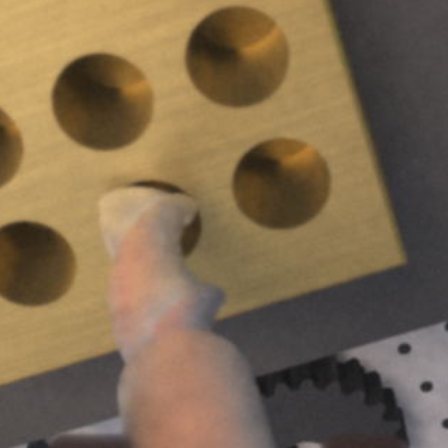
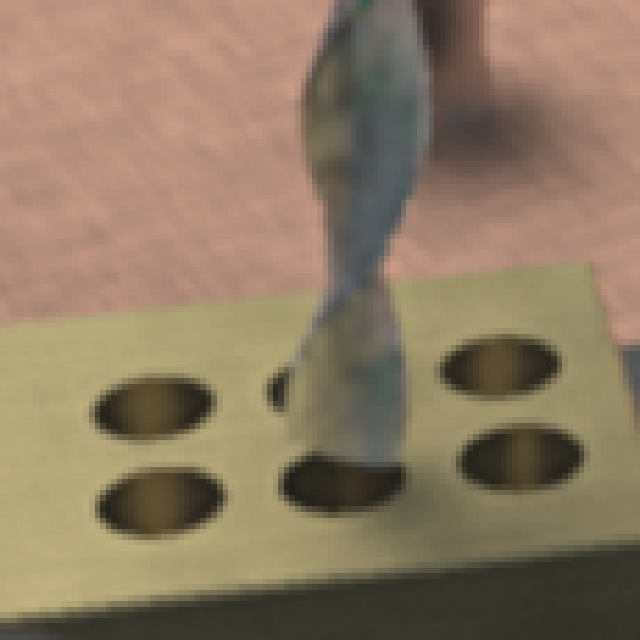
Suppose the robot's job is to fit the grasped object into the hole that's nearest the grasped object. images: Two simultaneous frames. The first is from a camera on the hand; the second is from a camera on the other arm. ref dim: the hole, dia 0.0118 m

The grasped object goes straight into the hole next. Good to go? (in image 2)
No. Swing the grasped object's rear end 9° to the left and 4° toward the viewer, pivoting on its leading end. Shift the grasped object 2.9 mm toward the viewer. Then push it straight in.
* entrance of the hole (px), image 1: (152, 225)
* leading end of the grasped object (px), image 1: (147, 208)
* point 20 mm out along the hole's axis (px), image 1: (143, 303)
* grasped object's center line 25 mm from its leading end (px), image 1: (163, 283)
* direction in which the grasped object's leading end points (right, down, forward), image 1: [-0.12, -0.41, 0.90]
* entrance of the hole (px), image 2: (342, 479)
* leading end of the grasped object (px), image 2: (343, 445)
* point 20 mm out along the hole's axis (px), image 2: (321, 287)
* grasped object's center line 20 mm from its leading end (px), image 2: (355, 244)
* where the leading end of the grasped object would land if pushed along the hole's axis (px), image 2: (345, 461)
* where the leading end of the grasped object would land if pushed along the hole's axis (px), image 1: (148, 202)
